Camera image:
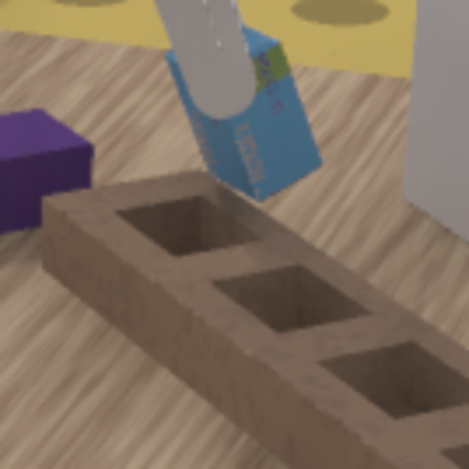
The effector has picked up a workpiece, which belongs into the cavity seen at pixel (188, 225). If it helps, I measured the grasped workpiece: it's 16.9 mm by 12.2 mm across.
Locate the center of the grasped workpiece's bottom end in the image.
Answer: (266, 173)
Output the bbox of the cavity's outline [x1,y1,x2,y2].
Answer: [112, 195, 266, 257]
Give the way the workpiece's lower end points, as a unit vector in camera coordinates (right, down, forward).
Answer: [0.37, 0.75, 0.55]
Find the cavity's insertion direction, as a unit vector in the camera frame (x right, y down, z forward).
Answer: [0.01, 0.85, 0.52]
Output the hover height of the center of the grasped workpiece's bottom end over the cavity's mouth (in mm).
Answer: 3.8 mm
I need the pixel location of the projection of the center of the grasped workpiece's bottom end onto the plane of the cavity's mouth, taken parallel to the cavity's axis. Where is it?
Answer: (265, 195)
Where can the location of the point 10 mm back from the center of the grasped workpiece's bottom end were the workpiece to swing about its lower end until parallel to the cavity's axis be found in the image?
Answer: (269, 112)
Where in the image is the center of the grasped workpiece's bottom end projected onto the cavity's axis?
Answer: (189, 202)
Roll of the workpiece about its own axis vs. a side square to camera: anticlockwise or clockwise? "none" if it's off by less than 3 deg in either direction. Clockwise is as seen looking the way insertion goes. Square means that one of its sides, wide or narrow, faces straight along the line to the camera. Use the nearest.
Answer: anticlockwise
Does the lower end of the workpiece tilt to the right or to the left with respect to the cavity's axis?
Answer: right
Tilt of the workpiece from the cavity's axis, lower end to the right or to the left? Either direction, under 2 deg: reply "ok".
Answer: right
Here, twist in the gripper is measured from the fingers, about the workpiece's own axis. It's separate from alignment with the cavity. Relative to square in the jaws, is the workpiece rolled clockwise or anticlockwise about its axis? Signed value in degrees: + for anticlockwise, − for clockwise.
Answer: 23
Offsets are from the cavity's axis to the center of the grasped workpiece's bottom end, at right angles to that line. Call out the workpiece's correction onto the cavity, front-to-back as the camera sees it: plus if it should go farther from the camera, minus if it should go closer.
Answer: -13.4 mm
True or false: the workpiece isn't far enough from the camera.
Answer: False
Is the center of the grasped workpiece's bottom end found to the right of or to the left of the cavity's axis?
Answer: right
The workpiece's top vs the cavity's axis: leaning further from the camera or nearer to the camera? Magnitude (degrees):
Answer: nearer, 7 deg
